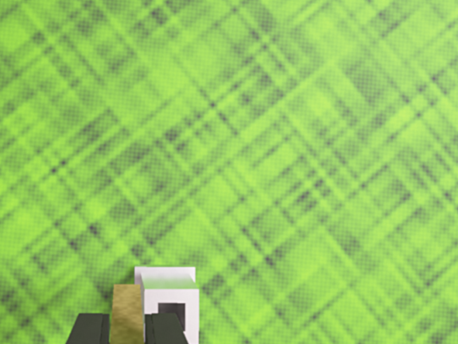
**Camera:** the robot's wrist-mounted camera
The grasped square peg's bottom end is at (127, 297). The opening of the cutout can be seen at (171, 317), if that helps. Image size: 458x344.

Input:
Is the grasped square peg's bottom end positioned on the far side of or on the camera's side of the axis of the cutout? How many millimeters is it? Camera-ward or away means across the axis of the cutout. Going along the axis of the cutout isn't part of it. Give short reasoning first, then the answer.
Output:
Tip at (127, 297), cutout at (171, 317)
Gap along the axis ≈ 8.1 mm
Pushed straight in, it lands at (126, 289)
Its miss has a component of 38.8 px towards the camera
Scale that way ≈ 3.38 px/mm
Offset = 38.8 / 3.38 = 11.5 mm
Answer: Camera's side, 11.5 mm

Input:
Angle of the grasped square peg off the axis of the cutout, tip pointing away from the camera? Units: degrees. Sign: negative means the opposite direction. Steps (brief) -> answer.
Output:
Tip at (127, 297)
20 mm back along its center line: (127, 326)
If it were straight, that would be at (130, 321)
The difference has a component of 4.2 px away from the camera
At about 4.12 px/mm, that's 4.2 / 4.12 = 1.0 mm
Its back end leans asin(1.0 / 20) = 3° that way, so its tip points towards the camera
Answer: -3

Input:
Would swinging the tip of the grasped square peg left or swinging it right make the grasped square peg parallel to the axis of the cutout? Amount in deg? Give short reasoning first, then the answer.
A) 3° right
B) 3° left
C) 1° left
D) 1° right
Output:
Tip at (127, 297)
20 mm back along its center line: (127, 326)
If it were straight, that would be at (130, 321)
The difference has a component of 4.1 px left
At about 4.06 px/mm, that's 4.1 / 4.06 = 1.0 mm
Its back end leans asin(1.0 / 20) = 3° that way, so its tip points right
Answer: B

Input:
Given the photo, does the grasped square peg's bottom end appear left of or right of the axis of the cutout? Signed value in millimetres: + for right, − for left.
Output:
-11.2

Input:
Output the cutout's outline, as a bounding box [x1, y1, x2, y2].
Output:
[157, 302, 185, 331]

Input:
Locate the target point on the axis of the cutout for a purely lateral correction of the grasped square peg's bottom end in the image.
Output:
(175, 326)
